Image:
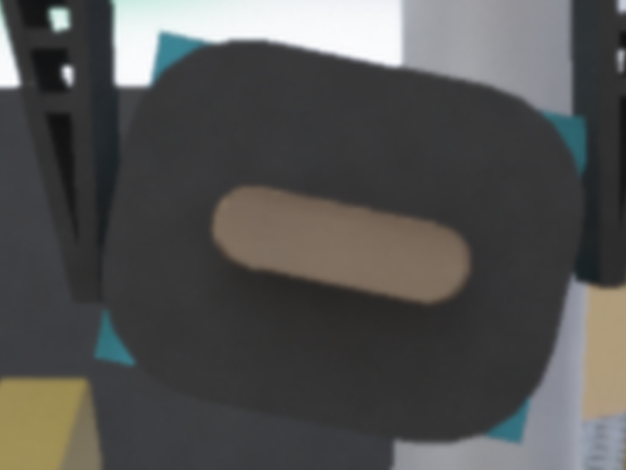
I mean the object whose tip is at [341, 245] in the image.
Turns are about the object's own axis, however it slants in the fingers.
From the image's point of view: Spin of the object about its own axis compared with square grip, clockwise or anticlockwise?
clockwise
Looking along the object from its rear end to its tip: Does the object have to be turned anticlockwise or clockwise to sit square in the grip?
clockwise
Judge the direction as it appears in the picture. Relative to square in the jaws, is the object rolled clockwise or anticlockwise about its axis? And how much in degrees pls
clockwise, 13°
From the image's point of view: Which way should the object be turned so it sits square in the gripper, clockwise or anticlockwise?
anticlockwise
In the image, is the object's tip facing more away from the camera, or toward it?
toward
